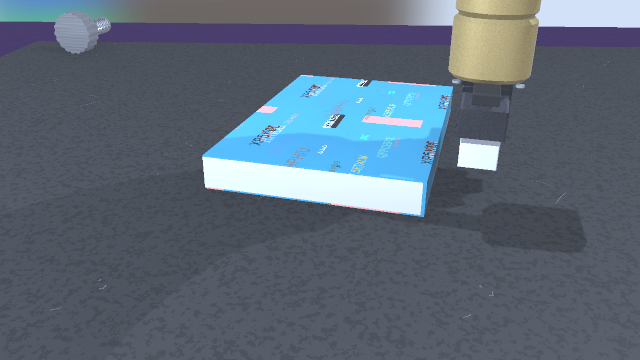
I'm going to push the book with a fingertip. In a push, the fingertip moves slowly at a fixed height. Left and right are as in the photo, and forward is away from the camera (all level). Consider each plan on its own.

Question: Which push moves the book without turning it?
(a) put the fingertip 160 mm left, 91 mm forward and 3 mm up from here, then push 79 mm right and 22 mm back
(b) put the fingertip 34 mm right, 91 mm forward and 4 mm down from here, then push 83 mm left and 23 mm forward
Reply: (a)
